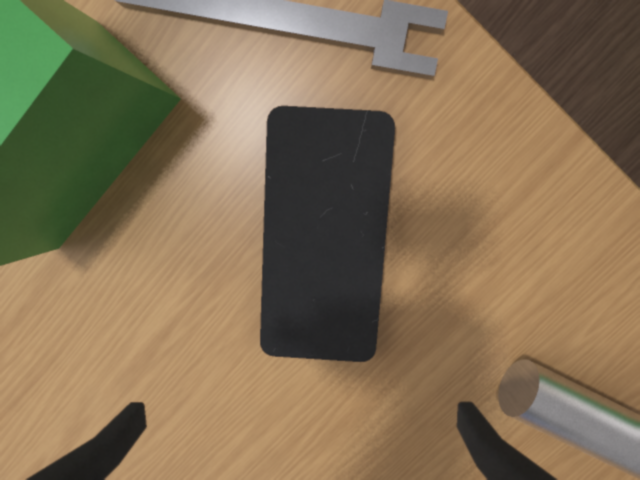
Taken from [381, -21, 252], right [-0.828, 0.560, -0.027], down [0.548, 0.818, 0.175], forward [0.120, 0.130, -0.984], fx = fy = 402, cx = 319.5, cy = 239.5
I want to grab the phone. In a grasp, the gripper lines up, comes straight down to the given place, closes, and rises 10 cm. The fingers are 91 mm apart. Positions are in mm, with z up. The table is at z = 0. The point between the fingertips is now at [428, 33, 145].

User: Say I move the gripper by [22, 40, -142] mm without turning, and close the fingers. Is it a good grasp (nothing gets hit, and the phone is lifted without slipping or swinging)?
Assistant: Yes.

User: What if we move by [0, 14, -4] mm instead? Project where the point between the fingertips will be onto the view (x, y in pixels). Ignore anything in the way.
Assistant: [327, 444]

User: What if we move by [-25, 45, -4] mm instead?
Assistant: [449, 476]

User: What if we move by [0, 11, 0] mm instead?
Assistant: [321, 443]

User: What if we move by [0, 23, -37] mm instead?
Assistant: [340, 403]
